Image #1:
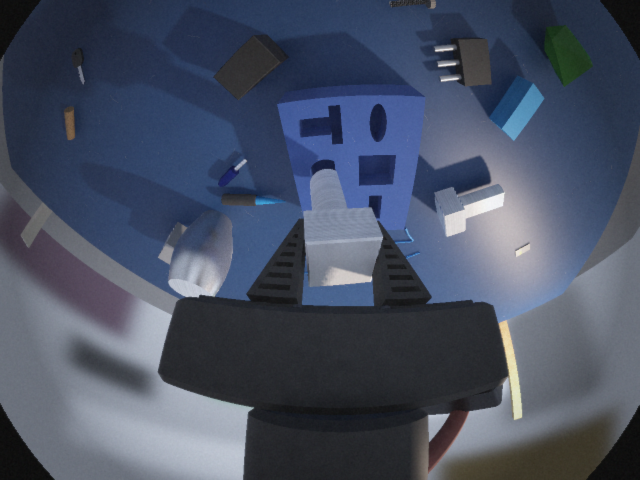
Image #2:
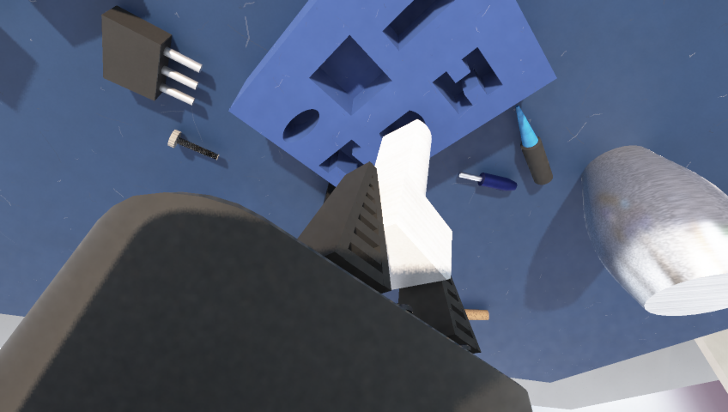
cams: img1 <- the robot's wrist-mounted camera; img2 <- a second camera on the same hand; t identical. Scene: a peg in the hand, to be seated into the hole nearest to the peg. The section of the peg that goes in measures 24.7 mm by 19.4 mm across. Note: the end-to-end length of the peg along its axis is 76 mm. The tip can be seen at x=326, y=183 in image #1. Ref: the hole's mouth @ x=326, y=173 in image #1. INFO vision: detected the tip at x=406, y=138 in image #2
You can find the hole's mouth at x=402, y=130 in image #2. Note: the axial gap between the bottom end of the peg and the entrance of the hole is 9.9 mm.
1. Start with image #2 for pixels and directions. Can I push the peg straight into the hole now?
Not yet. Tilt the peg's tail end 8.9° to the right and 3.1° away from the viewer, pivoting on its tip. Roll it 6.5° anticlockwise, as seen from its tail end. Shift the peg 1.9 mm to the left and 1.8 mm away from the viewer. Then guide it straight in.
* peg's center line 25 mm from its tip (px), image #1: x=330, y=203
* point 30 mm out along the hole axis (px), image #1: x=325, y=199
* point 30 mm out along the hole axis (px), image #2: x=404, y=168
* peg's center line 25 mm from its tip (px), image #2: x=400, y=170
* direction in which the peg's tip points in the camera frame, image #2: [0.20, -0.72, 0.66]
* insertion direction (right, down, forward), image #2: [0.04, -0.76, 0.65]
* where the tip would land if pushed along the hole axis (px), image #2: x=406, y=127
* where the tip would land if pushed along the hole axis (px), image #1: x=326, y=176

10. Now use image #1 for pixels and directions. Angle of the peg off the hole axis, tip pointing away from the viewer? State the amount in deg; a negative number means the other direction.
+6.4

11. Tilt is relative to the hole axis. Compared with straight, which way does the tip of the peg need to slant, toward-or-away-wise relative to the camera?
Toward the camera

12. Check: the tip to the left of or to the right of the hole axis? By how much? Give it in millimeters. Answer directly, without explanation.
0.6 mm right
